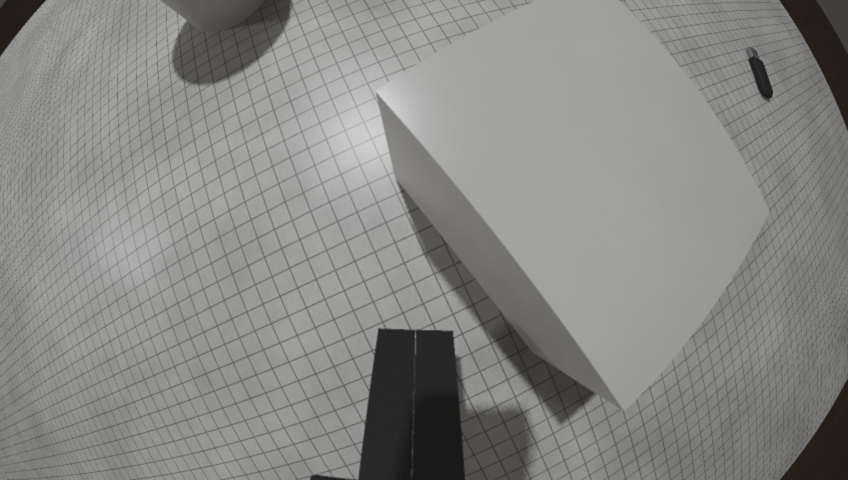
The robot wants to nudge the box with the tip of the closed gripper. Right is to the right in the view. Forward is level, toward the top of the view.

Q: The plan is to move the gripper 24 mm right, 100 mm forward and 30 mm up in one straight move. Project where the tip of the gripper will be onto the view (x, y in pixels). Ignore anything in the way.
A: (490, 41)

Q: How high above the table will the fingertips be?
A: 61 mm

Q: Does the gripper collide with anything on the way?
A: Yes.

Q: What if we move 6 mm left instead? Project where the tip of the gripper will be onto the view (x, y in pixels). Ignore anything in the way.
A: (397, 348)

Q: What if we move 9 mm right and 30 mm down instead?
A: (436, 333)
